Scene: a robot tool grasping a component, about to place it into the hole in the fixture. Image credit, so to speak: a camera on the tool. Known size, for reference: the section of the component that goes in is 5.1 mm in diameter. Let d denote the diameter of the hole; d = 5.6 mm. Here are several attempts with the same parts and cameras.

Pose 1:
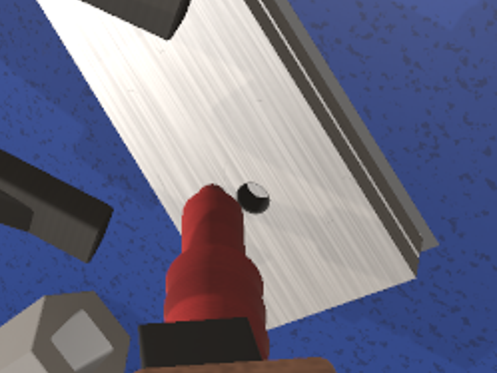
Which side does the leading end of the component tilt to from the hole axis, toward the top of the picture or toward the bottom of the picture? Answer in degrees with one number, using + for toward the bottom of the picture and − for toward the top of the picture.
-2
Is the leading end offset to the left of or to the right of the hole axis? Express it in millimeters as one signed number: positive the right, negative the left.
-7.4

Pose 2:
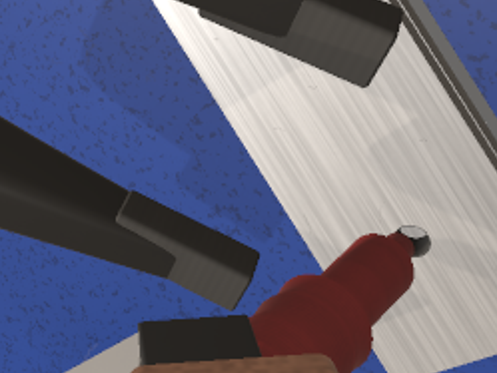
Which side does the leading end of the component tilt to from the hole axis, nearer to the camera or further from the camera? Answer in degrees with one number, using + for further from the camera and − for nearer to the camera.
1
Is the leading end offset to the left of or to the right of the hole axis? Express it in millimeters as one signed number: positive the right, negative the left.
-1.8

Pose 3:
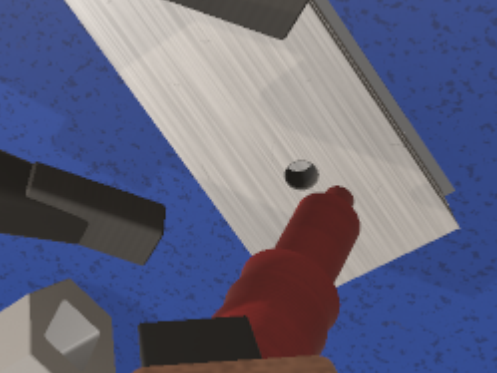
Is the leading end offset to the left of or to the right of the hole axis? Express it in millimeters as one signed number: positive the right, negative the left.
5.5

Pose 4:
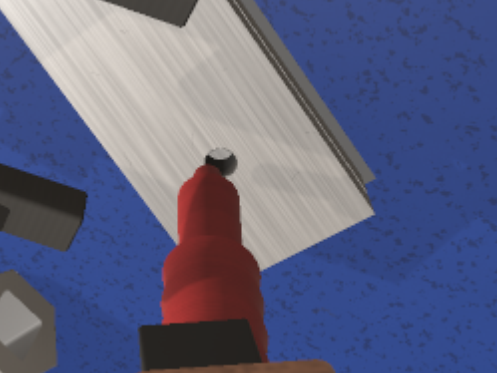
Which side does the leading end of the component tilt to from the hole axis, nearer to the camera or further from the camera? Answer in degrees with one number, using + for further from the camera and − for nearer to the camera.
-2
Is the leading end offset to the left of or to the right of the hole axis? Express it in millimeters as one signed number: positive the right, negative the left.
-2.5

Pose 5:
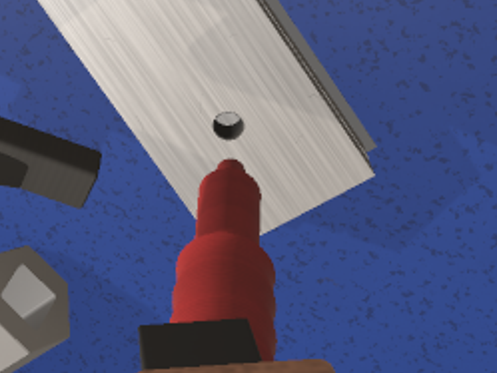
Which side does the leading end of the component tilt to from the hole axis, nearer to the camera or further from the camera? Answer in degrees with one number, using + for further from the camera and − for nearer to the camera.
-5

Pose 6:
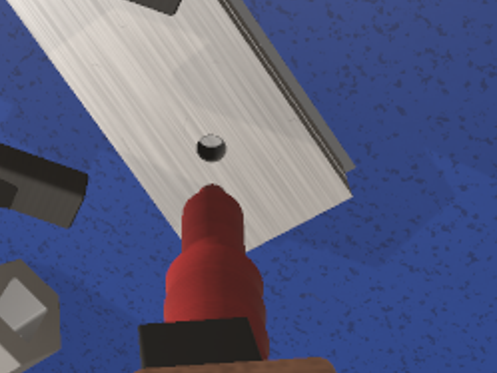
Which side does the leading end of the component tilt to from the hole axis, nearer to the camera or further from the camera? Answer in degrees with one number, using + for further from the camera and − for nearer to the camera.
0
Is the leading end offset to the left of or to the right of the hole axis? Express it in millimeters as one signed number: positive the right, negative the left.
0.0

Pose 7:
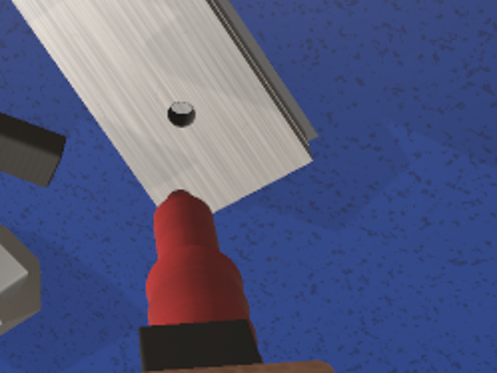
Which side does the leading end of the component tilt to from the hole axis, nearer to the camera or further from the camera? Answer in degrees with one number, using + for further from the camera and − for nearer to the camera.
2
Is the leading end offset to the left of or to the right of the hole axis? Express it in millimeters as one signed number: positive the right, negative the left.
0.6

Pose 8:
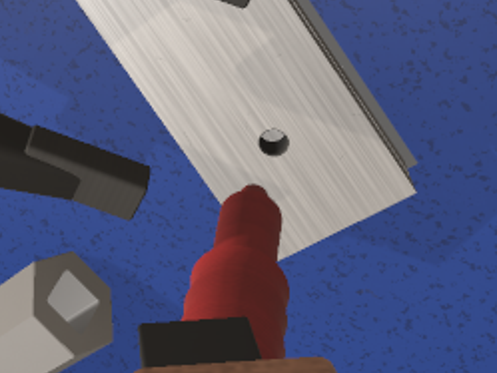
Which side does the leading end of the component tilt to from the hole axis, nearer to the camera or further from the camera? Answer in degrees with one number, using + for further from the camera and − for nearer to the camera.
0
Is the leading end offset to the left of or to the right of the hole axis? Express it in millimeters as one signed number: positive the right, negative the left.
-4.3
